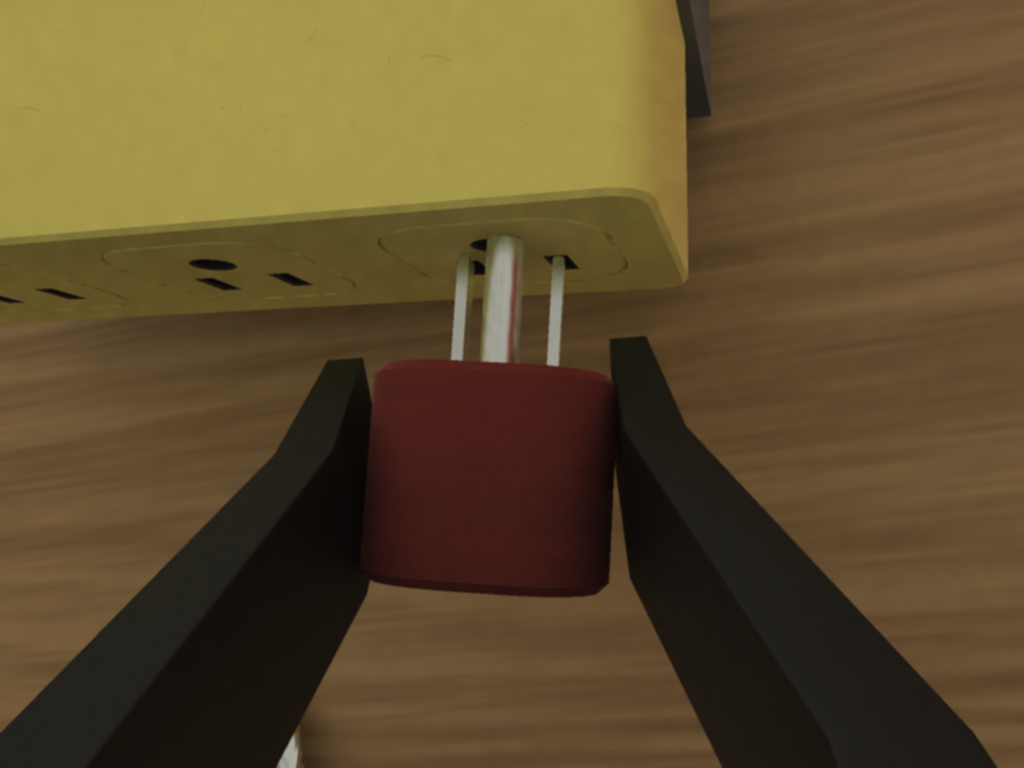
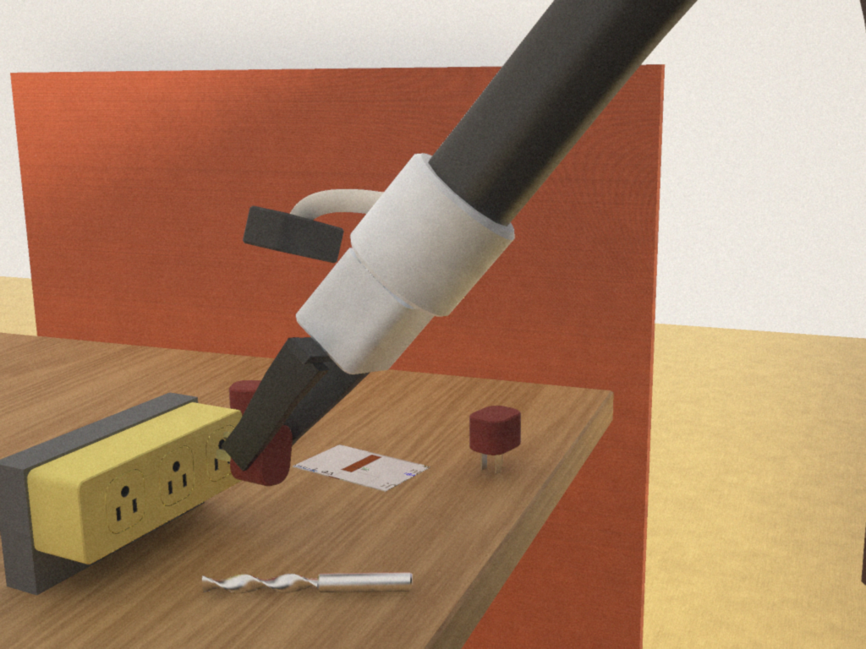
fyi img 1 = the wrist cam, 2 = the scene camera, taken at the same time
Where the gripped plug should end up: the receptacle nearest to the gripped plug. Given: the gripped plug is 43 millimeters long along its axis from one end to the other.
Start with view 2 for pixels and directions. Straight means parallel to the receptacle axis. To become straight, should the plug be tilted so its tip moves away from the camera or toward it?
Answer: It should be tilted so its tip moves toward the camera.
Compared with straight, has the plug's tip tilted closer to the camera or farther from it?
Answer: Farther from the camera.
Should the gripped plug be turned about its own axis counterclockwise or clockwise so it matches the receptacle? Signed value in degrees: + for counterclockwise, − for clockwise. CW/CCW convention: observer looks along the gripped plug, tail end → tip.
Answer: 11.8
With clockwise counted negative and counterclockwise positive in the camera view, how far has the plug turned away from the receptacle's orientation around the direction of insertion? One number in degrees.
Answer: -11.8°
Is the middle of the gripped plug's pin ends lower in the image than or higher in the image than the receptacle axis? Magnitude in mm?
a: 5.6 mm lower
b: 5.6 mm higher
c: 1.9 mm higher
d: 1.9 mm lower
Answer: b
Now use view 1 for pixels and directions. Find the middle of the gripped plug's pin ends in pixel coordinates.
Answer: [510, 249]
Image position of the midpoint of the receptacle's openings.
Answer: [508, 256]
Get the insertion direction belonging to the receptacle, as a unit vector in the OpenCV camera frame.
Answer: [0.01, -0.99, 0.12]
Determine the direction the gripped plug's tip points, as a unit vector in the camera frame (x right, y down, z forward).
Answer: [0.06, -0.99, 0.11]
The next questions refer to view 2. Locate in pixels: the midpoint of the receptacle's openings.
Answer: [222, 453]
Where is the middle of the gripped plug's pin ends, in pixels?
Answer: [224, 444]
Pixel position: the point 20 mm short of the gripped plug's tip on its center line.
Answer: [248, 449]
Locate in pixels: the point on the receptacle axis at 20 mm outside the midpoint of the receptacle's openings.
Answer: [247, 458]
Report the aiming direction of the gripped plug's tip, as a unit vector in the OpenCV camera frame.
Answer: [-0.86, -0.11, 0.50]
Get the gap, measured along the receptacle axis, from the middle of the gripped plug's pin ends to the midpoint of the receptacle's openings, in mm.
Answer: 0.6
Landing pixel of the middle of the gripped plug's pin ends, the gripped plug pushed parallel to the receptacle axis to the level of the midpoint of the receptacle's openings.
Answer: [223, 444]
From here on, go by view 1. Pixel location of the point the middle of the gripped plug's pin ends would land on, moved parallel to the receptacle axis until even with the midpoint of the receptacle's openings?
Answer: [510, 245]
